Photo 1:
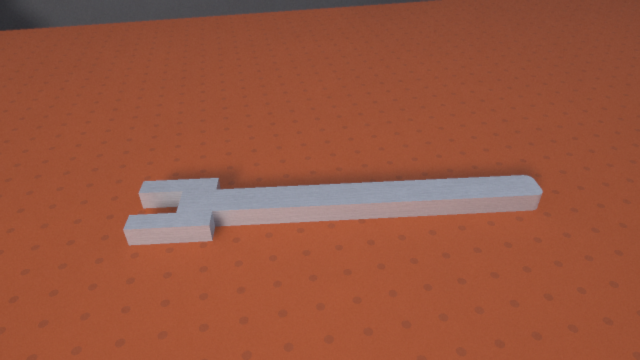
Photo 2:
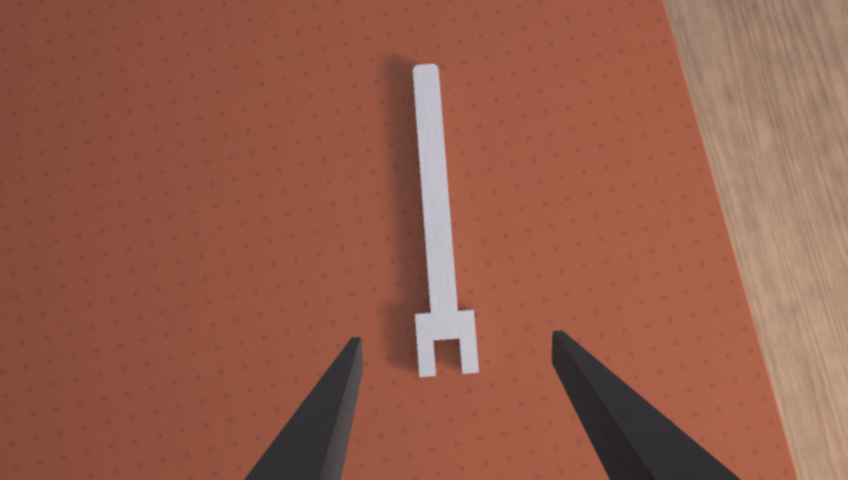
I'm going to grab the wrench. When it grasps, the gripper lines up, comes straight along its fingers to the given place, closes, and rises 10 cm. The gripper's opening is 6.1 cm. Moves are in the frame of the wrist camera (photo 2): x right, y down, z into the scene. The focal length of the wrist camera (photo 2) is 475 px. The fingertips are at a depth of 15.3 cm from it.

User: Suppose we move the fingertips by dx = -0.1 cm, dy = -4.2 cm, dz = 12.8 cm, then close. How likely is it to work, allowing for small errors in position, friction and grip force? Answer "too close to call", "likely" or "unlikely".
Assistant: too close to call
